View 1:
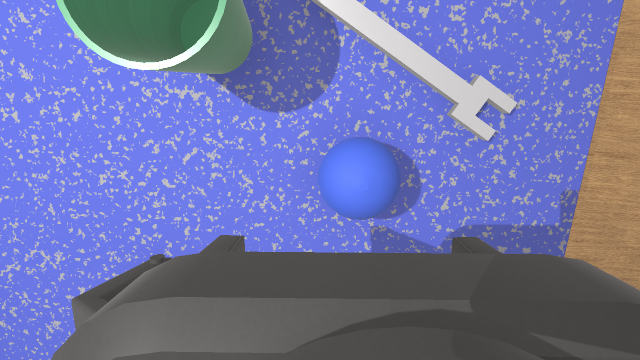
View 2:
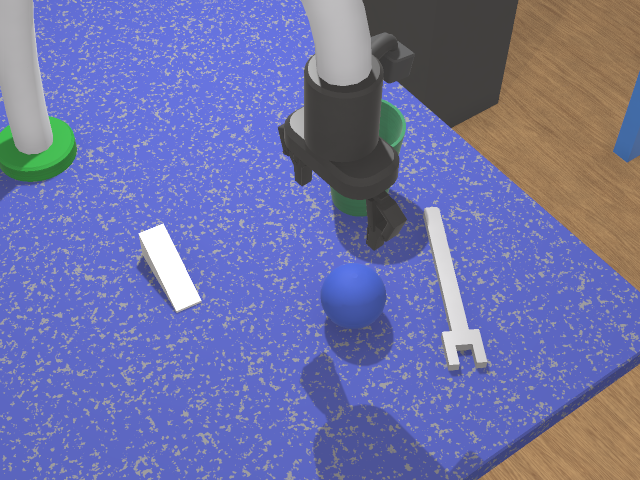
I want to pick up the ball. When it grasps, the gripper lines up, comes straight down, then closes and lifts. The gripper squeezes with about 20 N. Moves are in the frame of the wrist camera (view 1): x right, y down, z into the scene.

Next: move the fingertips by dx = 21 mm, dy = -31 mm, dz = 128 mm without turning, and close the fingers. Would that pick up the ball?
Yes.
